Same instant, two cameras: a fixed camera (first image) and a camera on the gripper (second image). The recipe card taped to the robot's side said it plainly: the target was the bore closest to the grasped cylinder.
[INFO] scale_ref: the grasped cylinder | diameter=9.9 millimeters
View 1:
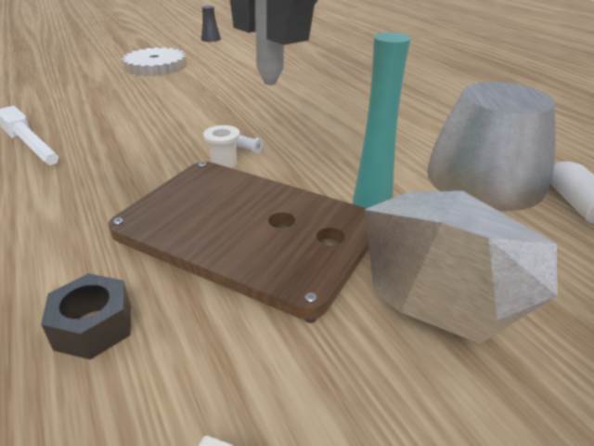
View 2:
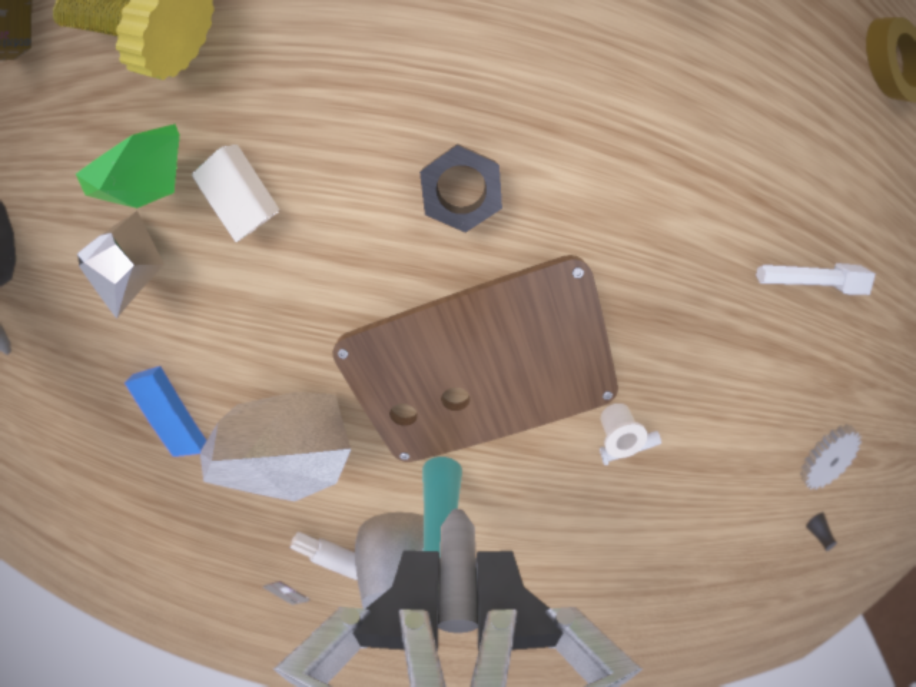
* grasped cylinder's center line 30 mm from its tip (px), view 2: (457, 602)
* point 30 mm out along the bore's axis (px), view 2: (454, 448)
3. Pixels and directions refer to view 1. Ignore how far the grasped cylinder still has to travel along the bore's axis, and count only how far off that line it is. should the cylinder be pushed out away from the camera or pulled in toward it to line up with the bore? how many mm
pushed out away from the camera, 1 mm
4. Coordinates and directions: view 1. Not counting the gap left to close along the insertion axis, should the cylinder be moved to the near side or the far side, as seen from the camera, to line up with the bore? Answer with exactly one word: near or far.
far
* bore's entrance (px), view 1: (281, 220)
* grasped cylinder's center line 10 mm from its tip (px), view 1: (270, 55)
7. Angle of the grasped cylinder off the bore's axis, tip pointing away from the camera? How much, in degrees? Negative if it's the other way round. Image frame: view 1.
-1
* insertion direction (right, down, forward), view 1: [-0.01, 0.82, 0.58]
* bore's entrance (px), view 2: (455, 399)
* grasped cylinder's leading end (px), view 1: (270, 83)
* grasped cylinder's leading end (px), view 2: (457, 512)
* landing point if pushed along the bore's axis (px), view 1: (273, 221)
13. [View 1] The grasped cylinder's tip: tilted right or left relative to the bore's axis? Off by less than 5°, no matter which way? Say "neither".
neither
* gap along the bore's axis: 62 mm
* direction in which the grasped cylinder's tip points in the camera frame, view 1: [-0.03, 0.83, 0.56]
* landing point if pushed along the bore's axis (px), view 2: (458, 392)
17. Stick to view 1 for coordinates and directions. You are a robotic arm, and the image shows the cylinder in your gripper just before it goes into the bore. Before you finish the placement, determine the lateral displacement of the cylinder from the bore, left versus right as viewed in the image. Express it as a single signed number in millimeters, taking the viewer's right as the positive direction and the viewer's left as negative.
-3 mm
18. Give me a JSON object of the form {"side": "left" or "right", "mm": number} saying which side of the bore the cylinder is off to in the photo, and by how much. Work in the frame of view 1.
{"side": "left", "mm": 3}
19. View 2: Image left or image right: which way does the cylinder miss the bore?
Image right
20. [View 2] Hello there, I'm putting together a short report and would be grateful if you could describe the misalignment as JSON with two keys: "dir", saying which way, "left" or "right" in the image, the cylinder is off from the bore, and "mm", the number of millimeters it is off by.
{"dir": "right", "mm": 1}
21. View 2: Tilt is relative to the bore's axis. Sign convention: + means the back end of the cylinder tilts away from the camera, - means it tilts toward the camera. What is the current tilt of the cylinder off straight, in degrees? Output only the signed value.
+2
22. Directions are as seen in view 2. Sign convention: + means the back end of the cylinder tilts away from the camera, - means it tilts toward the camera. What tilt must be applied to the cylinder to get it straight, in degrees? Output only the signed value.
-2
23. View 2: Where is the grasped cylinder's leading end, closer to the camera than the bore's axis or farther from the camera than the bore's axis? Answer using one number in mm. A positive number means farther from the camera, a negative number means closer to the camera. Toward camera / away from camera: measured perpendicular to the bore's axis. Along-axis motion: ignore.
-3
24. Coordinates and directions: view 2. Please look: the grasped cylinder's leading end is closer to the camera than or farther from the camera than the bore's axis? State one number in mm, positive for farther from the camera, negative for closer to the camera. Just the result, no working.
-3
